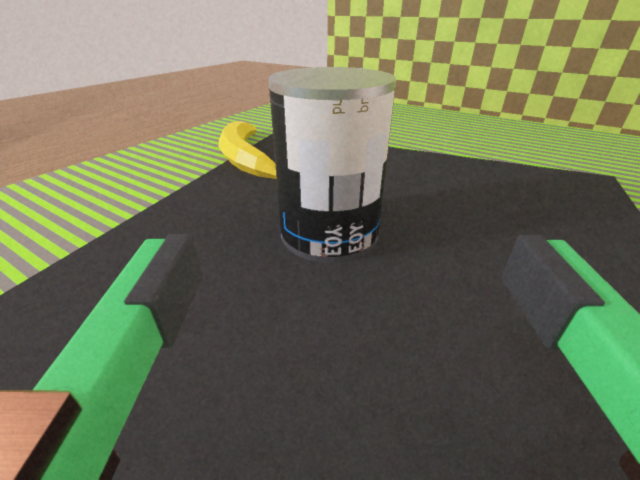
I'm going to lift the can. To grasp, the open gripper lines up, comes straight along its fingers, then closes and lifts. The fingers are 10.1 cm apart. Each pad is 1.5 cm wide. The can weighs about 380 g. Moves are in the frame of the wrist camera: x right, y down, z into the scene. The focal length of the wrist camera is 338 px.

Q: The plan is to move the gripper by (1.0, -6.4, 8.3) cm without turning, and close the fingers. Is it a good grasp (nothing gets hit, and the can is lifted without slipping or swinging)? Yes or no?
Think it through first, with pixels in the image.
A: Open fingertips: (268, 137) and (444, 137)
Their height above the table: 8.2 cm
Way in: clear.
The fingers overlap it by 1.2 cm from their tips.
They meet a corner or a slope.
That's too steep for friction to hold.
Answer: No

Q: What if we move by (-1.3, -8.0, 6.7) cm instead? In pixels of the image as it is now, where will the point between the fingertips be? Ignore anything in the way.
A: (315, 97)

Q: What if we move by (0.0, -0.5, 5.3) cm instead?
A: (342, 241)
